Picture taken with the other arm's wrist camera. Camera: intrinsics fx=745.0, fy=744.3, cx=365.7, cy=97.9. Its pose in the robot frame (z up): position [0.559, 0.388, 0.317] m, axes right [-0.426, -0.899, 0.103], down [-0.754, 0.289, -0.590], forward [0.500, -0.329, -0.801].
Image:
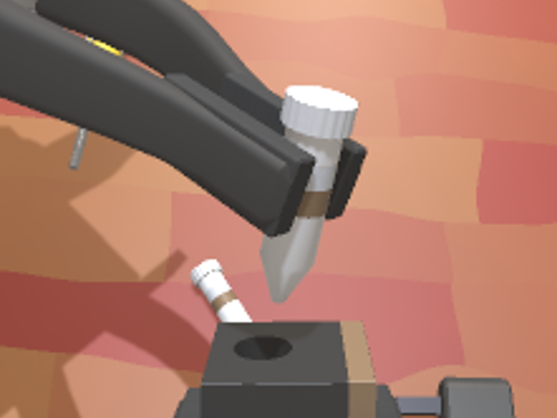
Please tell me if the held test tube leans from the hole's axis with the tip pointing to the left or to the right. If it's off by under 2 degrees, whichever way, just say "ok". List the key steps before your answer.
Tip at (277, 300)
30 mm back along its center line: (309, 156)
If it were straight, that would be at (281, 145)
The difference has a component of 27.8 px to the right
At about 5.42 px/mm, that's 27.8 / 5.42 = 5.1 mm
Its tail end leans asin(5.1 / 30) = 10° that way, so its tip points to the left
Final answer: Left
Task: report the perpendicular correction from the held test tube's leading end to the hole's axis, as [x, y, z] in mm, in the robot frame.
[2.4, 1.9, -1.7]
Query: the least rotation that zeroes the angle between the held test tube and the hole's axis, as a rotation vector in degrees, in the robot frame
[-2, 13, 8]
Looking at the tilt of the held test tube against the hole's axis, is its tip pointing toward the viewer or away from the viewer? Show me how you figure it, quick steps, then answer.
If it were straight, the held test tube would be seen about 70° from end-on
It's seen about 59° from end-on
Its tail end leans 70 - 59 = 11° toward the viewer, so its tip points away from the viewer
Final answer: Away
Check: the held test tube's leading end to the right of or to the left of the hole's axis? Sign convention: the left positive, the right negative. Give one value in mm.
-2.7
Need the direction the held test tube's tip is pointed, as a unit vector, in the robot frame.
[-0.49, 0.39, -0.78]
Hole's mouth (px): (262, 347)
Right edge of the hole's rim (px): (292, 347)
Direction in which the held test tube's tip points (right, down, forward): [-0.22, 0.94, 0.26]
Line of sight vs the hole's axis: 67 degrees
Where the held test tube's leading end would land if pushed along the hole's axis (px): (276, 352)
